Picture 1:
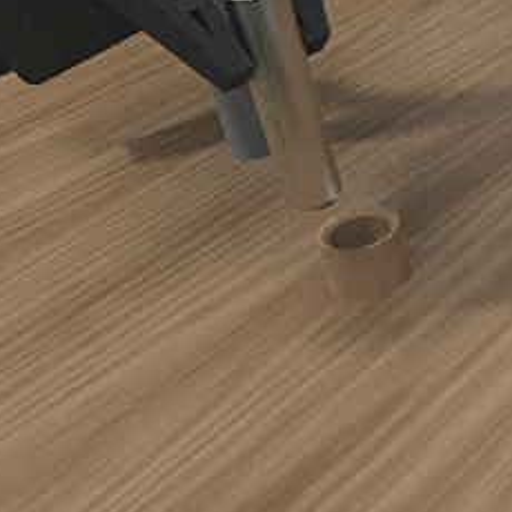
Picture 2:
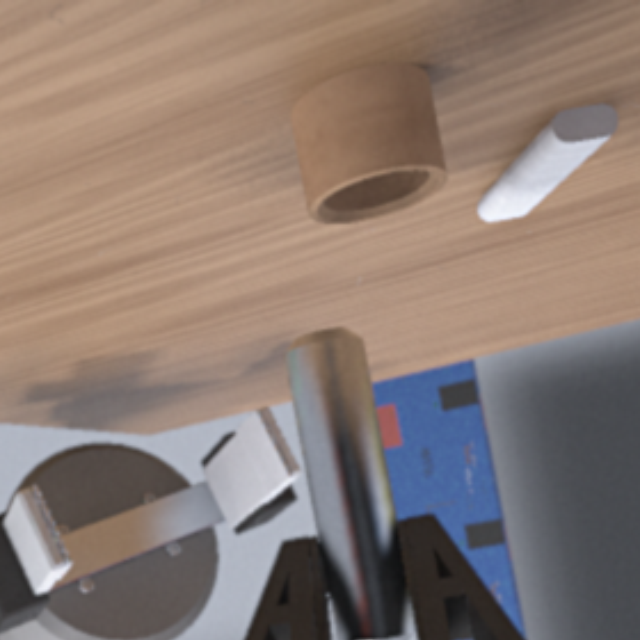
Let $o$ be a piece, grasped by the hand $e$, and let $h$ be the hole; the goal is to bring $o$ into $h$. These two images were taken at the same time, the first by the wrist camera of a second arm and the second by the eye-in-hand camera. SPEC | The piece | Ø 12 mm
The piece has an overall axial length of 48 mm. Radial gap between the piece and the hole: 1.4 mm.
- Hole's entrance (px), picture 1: (358, 229)
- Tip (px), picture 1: (316, 201)
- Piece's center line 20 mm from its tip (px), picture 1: (291, 114)
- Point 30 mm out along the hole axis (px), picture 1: (325, 109)
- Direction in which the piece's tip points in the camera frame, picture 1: [0.18, 0.86, 0.48]
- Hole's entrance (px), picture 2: (377, 196)
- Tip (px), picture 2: (320, 335)
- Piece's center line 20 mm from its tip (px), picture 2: (345, 466)
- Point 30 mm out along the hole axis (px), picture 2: (417, 410)
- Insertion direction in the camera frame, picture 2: [-0.19, -0.98, 0.00]
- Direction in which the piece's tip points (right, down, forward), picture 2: [-0.19, -0.98, -0.01]
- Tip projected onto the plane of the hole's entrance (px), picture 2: (301, 233)
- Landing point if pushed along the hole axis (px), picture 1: (334, 263)
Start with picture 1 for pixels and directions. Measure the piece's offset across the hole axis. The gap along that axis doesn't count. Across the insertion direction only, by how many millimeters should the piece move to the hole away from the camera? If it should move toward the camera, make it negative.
+12 mm
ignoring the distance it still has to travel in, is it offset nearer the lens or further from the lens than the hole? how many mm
nearer the lens, 12 mm
